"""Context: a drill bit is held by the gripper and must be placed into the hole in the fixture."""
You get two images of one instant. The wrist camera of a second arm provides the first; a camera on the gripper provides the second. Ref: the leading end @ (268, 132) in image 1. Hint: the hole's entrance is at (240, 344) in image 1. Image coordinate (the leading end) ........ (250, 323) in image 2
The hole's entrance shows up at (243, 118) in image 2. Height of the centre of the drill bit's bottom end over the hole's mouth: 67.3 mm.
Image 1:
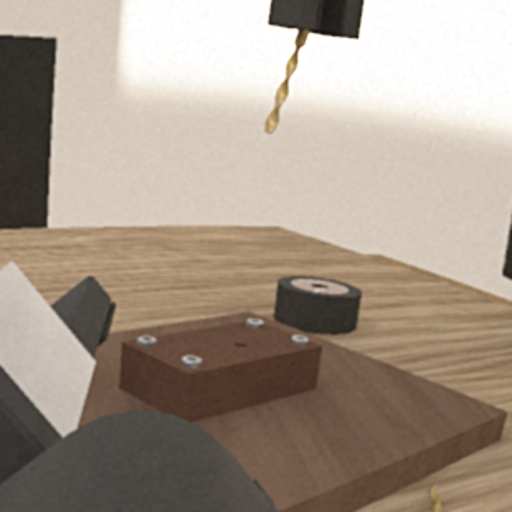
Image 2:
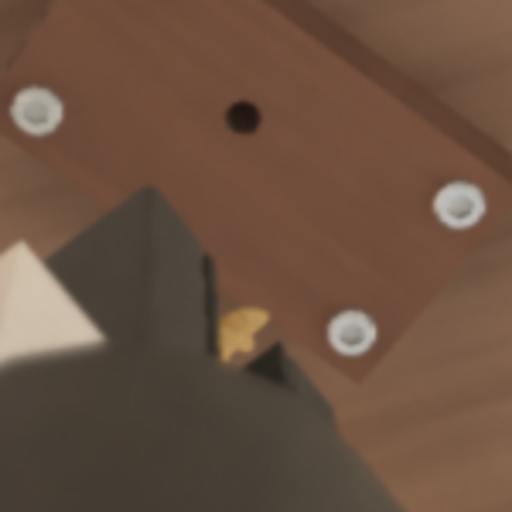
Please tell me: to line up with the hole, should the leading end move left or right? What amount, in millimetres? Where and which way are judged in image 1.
Left, 1.8 mm

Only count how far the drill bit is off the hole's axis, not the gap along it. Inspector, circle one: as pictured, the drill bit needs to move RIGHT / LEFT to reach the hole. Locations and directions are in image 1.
Left

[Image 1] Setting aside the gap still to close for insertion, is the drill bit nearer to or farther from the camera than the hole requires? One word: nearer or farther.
nearer

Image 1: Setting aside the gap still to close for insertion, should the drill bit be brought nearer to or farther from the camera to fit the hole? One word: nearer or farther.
farther

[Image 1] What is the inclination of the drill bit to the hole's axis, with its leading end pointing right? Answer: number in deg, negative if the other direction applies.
-13

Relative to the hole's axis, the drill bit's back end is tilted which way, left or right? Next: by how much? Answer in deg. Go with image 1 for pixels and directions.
Right, 13 degrees

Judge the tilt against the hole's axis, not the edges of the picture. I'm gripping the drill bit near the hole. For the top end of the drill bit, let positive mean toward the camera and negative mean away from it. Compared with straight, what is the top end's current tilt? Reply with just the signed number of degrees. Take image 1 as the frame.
-10
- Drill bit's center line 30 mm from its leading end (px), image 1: (300, 41)
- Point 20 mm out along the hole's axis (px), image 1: (247, 283)
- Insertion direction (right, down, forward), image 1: [-0.07, 0.92, 0.39]
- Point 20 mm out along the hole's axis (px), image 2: (238, 172)
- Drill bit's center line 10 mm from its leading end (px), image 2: (225, 344)
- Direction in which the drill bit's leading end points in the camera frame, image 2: [0.25, -0.20, 0.95]
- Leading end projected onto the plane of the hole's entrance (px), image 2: (263, 101)
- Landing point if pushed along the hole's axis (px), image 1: (245, 348)
